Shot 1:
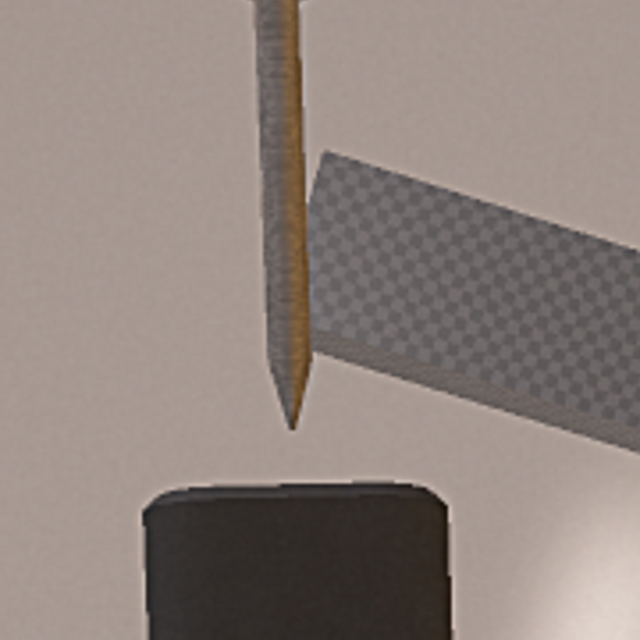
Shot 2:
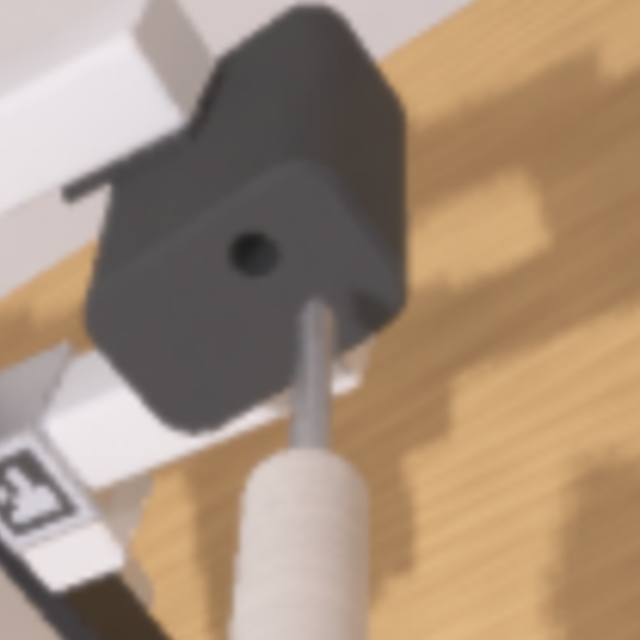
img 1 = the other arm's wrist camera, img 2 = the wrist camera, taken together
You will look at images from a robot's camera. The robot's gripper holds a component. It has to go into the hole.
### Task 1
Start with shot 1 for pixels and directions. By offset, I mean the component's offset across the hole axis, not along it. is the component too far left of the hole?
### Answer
no

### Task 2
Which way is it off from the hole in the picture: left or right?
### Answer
Right

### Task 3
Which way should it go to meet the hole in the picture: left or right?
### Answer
Left

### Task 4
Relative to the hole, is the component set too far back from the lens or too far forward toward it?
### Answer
Too far back from the lens, 6 mm.

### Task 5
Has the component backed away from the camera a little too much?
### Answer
Yes

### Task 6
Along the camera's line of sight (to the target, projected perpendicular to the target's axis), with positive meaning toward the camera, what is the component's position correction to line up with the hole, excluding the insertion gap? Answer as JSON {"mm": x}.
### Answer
{"mm": 6}
